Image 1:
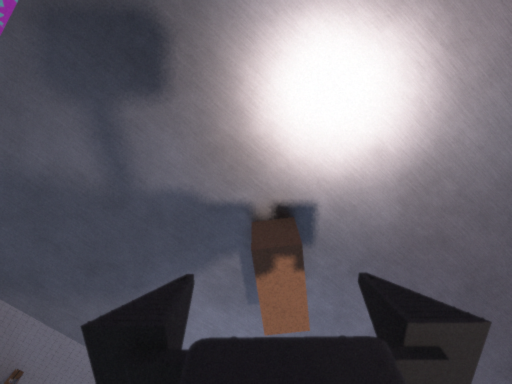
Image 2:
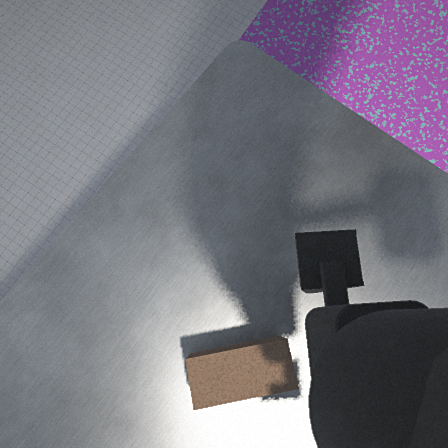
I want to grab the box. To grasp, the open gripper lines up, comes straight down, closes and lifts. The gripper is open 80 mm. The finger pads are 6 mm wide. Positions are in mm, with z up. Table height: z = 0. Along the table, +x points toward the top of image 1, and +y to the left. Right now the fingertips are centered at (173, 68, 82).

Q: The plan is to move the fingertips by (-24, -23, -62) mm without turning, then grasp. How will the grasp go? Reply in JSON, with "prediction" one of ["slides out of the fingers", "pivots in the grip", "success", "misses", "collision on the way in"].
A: {"prediction": "success"}

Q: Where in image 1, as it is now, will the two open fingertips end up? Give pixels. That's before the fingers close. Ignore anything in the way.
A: (245, 253) and (358, 252)

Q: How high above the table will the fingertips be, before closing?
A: 20 mm

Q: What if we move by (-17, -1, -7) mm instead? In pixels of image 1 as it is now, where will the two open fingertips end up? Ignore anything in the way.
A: (200, 298) and (351, 297)

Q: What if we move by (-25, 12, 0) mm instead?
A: (175, 319) and (330, 318)

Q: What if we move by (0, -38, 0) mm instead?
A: (271, 278) and (435, 276)
